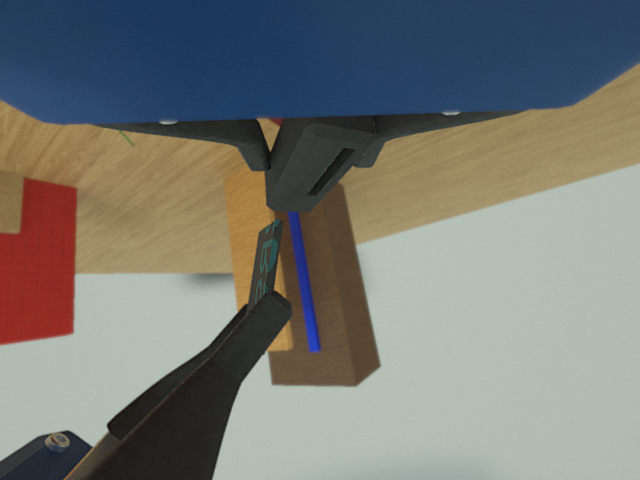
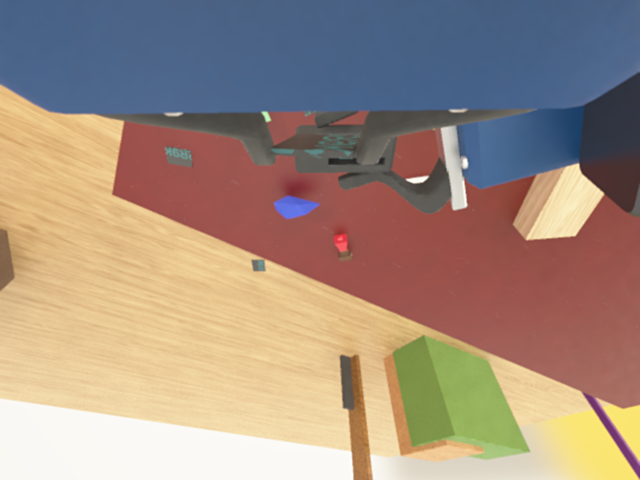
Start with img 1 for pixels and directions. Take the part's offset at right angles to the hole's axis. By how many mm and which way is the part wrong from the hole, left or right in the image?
17.5 mm left
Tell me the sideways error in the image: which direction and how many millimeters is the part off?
Left, 17.5 mm
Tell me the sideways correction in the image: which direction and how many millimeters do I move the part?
Right, 17.5 mm
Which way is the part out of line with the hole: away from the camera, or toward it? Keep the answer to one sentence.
It is out of line away from the camera.
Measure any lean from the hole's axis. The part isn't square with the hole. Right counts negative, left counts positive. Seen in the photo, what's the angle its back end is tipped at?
12°
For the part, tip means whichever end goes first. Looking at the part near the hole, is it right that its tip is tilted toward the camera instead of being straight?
Yes
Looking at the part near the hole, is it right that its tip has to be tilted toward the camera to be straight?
No
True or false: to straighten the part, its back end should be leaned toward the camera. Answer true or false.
true
